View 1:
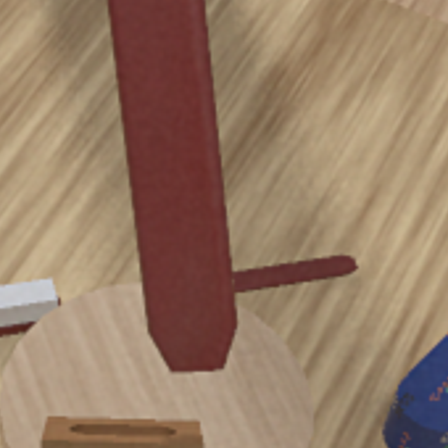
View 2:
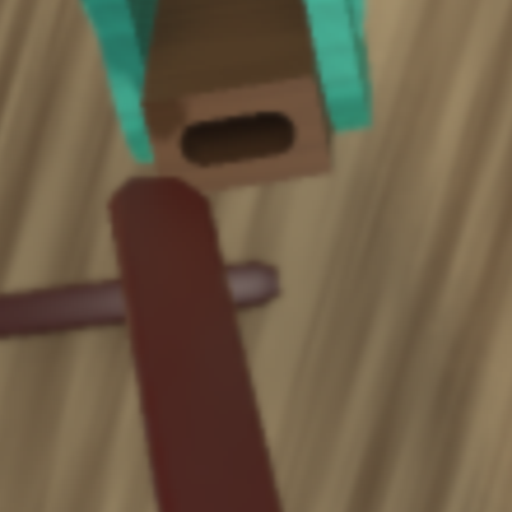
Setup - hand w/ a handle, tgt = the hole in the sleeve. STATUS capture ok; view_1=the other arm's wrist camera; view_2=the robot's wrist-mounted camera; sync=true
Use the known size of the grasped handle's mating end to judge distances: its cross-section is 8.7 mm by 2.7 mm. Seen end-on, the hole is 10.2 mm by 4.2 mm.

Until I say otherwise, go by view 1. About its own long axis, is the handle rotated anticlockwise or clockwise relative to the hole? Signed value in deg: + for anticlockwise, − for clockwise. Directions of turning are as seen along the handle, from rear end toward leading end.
-17
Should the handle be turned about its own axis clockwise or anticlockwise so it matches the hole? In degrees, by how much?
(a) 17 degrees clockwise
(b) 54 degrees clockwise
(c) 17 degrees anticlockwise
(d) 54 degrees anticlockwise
c
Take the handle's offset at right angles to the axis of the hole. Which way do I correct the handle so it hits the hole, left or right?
left
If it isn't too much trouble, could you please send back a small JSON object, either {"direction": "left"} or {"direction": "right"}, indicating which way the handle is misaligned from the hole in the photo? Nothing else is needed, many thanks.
{"direction": "right"}
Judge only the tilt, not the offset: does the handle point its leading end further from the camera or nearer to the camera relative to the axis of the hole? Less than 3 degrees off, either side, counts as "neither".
neither
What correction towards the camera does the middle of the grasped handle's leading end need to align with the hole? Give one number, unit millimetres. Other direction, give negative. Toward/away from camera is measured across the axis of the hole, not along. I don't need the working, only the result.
0.5
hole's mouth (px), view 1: (123, 430)
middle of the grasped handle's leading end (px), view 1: (197, 370)
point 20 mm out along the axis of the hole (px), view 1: (129, 215)
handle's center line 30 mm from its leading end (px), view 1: (159, 33)
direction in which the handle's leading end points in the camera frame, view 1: [0.12, 0.94, 0.31]
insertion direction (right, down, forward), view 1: [-0.03, 0.95, 0.32]
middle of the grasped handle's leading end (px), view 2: (156, 185)
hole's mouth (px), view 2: (237, 138)
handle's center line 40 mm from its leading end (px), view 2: (203, 428)
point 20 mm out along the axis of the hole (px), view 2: (227, 250)
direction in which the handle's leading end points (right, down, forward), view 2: [-0.16, -0.63, 0.76]
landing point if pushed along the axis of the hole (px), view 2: (160, 154)
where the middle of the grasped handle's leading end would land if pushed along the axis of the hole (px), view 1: (194, 431)
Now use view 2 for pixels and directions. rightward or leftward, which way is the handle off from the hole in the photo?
leftward
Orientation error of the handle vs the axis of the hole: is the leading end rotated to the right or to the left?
left
